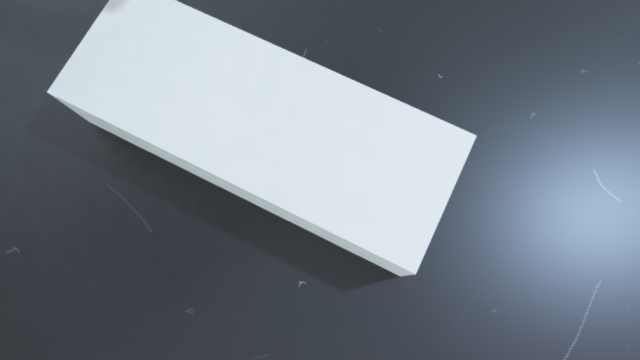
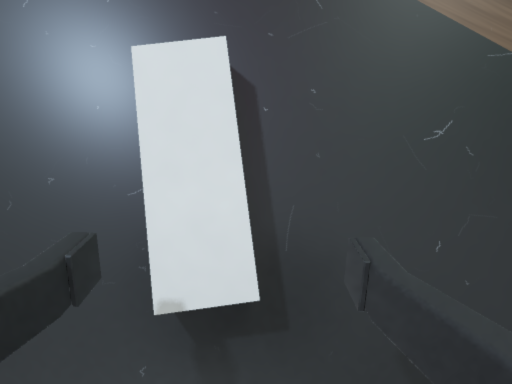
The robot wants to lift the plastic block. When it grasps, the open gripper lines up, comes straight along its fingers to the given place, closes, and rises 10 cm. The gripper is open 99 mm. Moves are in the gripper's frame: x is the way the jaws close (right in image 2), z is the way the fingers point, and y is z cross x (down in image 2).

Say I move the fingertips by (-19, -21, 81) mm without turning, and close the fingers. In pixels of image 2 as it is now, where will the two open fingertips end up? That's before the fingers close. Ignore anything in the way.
(120, 162) and (284, 166)

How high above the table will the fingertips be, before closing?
11 mm

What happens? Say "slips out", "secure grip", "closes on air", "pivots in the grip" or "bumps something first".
secure grip
